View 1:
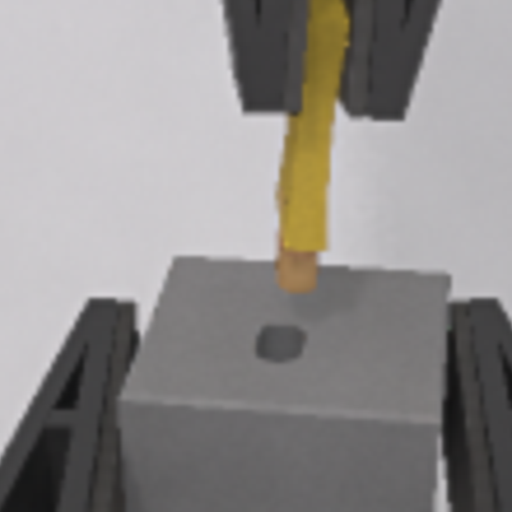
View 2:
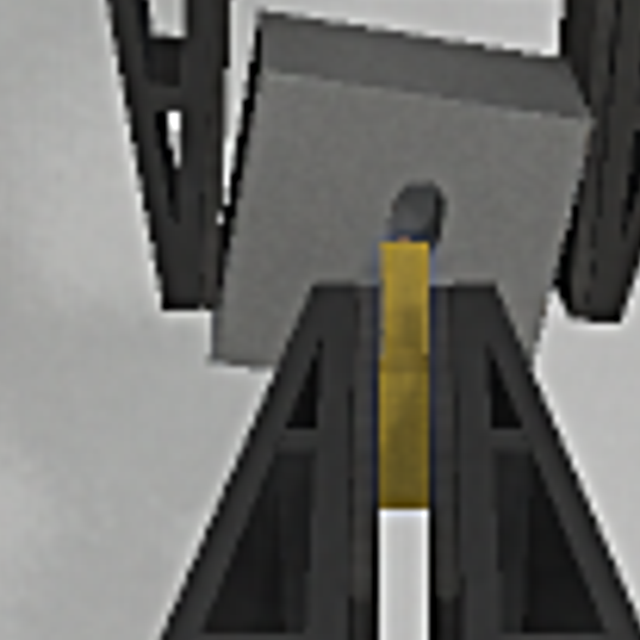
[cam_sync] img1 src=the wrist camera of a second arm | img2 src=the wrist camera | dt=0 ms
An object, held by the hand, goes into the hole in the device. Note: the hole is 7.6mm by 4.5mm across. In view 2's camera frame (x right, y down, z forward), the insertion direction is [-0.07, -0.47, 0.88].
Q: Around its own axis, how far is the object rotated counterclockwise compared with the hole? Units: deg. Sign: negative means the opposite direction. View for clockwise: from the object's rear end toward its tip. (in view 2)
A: 11

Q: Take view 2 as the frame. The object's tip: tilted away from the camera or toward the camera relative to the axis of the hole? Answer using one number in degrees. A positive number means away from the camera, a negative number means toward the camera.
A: 0

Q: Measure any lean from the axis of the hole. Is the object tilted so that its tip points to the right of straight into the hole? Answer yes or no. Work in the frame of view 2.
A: yes

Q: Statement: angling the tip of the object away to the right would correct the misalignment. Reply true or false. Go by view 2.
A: false
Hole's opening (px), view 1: (280, 341)
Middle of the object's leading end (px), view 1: (295, 277)
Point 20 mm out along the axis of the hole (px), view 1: (283, 148)
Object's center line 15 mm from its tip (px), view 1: (308, 131)
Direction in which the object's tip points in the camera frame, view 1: [-0.08, 0.86, 0.50]
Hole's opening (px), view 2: (416, 222)
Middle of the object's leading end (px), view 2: (404, 273)
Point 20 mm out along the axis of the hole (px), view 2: (434, 329)
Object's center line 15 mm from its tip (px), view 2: (404, 360)
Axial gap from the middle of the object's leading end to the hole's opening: 6 mm
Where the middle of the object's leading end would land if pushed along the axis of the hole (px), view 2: (399, 244)
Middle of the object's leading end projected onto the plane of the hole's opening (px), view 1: (294, 329)
